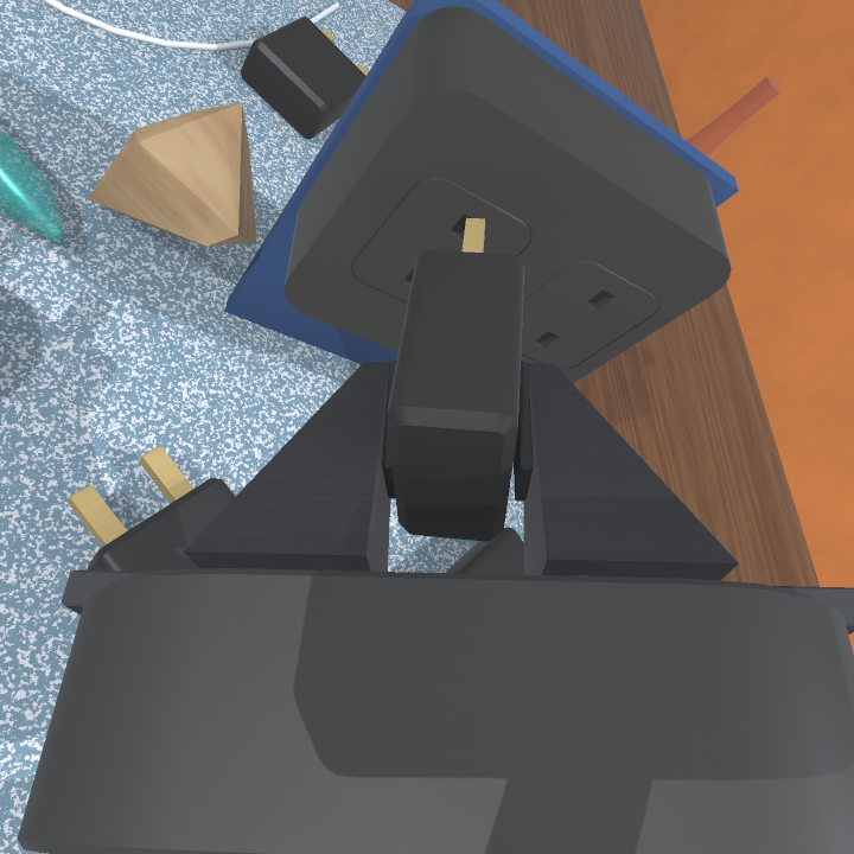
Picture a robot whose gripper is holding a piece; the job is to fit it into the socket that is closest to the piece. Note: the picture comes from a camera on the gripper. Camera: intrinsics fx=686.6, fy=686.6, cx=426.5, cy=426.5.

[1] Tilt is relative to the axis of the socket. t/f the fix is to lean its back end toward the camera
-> false
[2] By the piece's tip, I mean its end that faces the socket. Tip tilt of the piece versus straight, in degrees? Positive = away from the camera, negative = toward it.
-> +6.8°
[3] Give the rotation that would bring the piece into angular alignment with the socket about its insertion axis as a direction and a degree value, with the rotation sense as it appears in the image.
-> clockwise 35.0 deg
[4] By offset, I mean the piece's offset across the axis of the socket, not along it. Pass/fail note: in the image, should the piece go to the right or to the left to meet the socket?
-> To the left
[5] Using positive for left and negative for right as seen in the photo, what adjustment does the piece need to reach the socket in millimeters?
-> +9 mm
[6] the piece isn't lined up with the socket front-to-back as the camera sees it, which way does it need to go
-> back, away from the camera
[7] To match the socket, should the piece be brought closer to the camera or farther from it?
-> Farther
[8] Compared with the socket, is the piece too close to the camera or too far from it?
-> Too close
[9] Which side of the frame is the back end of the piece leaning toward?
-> Left
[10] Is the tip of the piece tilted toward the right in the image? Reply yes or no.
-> yes
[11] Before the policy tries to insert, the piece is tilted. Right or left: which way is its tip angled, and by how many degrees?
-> Right, 4.3 degrees
